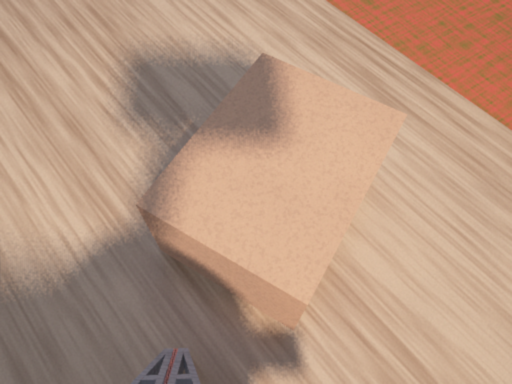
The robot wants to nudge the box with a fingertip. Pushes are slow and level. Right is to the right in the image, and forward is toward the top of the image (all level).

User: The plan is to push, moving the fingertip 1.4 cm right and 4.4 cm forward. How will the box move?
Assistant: It slides, and turns clockwise by about 5° (seen from above).

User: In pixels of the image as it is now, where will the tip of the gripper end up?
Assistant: (217, 248)

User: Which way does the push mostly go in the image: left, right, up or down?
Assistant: up

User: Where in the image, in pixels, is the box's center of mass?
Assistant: (277, 185)

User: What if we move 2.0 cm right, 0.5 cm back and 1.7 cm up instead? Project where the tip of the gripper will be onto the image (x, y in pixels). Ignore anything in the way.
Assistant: (224, 365)
